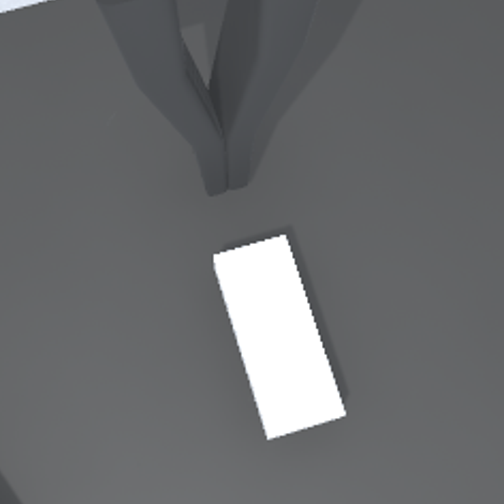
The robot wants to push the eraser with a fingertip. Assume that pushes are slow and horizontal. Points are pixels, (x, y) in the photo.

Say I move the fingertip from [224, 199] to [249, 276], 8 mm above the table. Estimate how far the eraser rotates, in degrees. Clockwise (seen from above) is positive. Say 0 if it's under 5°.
0
